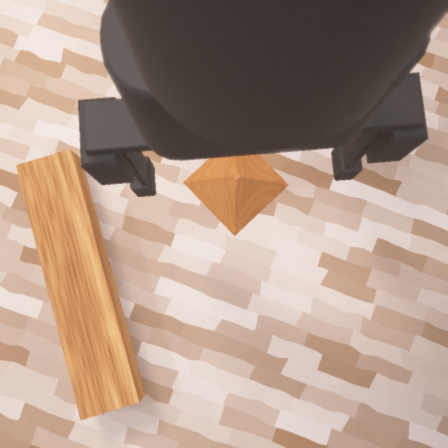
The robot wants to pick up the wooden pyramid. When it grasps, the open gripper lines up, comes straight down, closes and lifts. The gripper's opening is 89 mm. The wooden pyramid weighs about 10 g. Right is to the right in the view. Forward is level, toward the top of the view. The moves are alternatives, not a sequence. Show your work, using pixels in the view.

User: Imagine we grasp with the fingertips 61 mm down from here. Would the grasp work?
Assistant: Open fingertips: [168, 201] and [312, 189]
Their height above the table: 11 mm
Way in: clear.
The fingers overlap it by 9 mm from their tips.
They meet a corner or a slope.
That's too steep for friction to hold.
Answer: No

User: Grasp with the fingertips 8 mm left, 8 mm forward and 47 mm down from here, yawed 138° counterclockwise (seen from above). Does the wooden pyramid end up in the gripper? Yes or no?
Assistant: Open fingertips: [169, 133] and [289, 222]
Their height above the table: 25 mm
Way in: clear.
Between the pads: nothing. They close 4 mm short of it.
Answer: No
